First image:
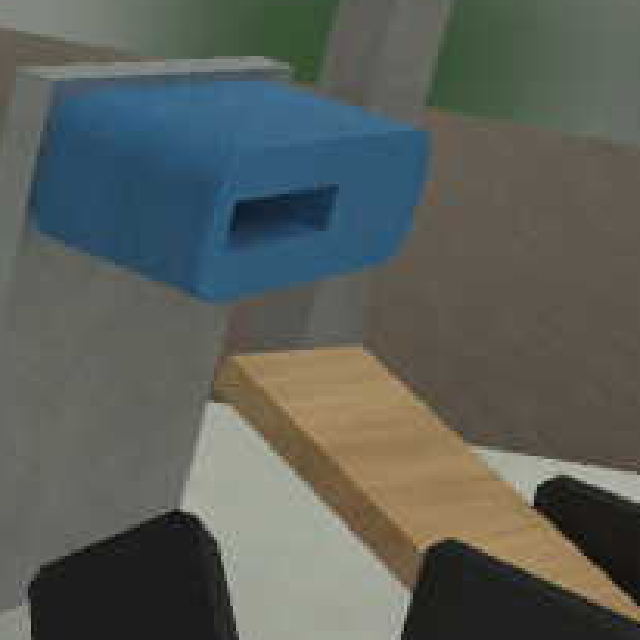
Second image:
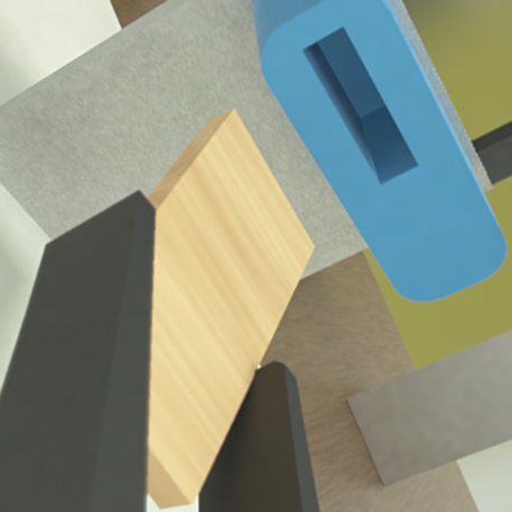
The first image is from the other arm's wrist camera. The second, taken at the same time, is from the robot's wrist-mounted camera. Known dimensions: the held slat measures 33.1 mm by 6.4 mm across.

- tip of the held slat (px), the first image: x=288, y=364
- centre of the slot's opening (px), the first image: x=282, y=217
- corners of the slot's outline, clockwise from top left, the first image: x=235, y=201, x=338, y=184, x=325, y=232, x=222, y=253
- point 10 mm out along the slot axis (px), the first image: x=336, y=237
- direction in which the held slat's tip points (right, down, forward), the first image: [-0.49, -0.59, 0.64]
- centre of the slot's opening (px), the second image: x=362, y=110
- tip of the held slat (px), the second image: x=262, y=184
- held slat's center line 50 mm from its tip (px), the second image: x=172, y=333
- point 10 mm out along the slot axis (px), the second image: x=370, y=135
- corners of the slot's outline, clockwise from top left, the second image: x=301, y=50, x=343, y=26, x=418, y=165, x=380, y=184
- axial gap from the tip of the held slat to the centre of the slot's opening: 7.8 mm
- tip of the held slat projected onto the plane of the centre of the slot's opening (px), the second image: x=260, y=164
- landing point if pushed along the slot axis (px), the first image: x=248, y=347
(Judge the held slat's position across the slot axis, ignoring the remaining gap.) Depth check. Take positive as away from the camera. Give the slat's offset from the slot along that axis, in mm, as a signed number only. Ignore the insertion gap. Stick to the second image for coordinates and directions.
+6.7
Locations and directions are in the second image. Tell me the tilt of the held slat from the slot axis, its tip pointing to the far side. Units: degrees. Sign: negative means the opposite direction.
+7.8
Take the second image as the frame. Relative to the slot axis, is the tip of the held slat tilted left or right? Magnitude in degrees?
right, 19.3°
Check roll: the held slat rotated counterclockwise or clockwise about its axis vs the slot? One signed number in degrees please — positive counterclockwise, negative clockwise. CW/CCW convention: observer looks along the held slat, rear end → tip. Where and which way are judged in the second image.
+1.6
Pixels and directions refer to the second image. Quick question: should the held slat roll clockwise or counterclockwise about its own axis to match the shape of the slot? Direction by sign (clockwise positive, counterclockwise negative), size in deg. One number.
+1.6
